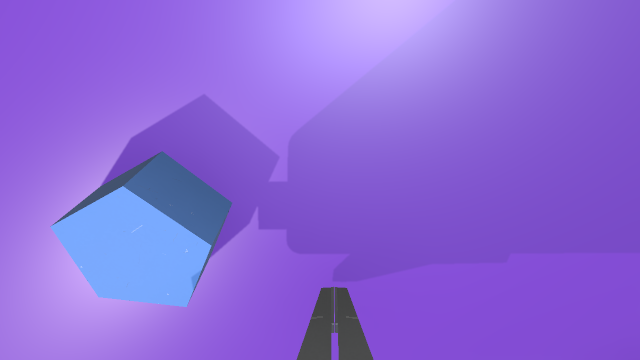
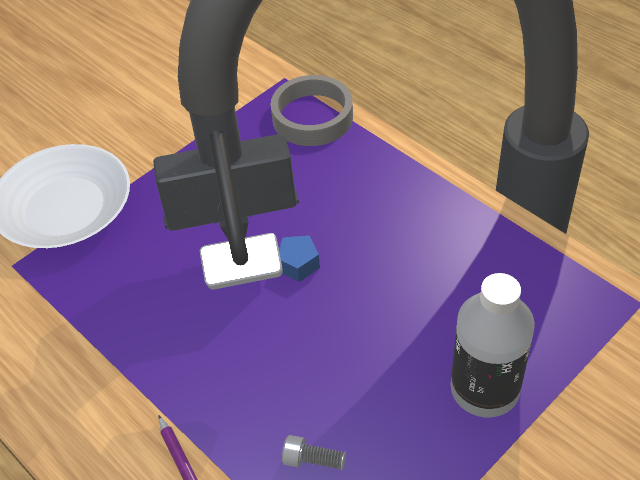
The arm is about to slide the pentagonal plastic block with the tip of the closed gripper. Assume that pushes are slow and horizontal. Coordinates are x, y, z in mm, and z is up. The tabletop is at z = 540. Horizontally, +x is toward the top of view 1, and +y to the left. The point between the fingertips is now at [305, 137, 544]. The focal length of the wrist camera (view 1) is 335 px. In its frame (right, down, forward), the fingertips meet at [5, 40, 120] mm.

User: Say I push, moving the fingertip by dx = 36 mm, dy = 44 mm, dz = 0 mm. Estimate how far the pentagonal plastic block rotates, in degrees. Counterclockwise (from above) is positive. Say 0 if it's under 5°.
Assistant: 28

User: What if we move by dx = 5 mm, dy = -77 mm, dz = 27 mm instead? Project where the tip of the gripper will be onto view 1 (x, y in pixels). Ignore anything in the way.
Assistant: [615, 357]
